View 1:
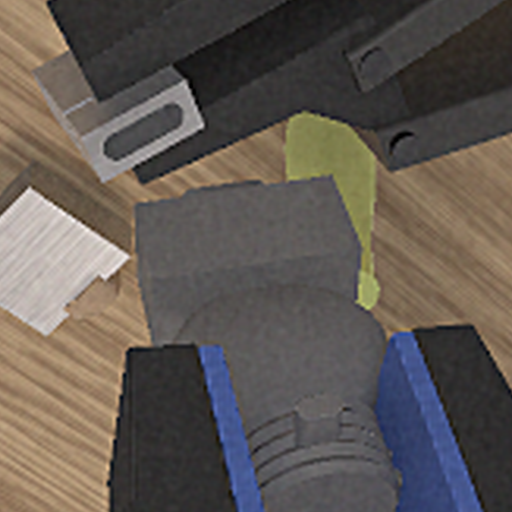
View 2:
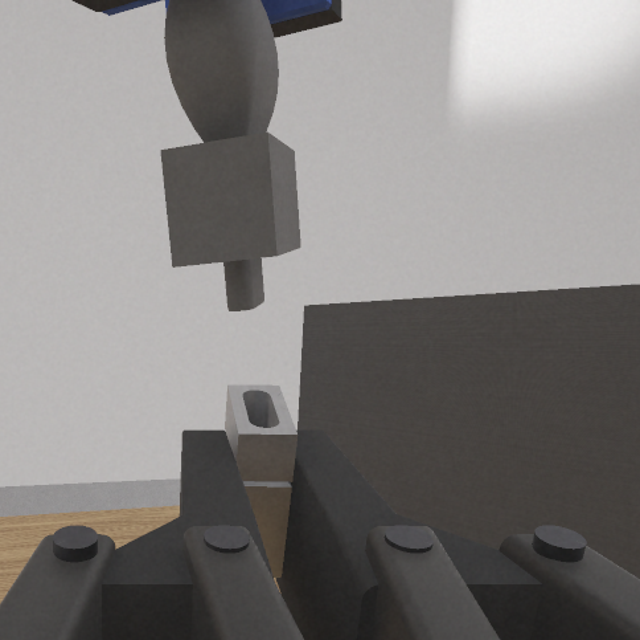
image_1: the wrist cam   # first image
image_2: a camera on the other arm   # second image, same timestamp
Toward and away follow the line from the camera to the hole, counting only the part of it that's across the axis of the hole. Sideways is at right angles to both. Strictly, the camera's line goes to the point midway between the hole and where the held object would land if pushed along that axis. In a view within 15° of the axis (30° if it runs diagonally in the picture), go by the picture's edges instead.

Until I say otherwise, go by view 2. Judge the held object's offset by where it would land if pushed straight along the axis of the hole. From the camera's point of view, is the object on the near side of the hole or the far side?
The near side.
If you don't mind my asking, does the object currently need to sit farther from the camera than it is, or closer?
farther
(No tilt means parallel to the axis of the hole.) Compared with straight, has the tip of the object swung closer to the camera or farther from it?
closer
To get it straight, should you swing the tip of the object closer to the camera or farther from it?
farther
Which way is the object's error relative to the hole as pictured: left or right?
Left
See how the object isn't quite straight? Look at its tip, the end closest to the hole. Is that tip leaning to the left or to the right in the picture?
Right
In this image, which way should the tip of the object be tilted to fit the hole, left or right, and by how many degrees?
Left, 9 degrees
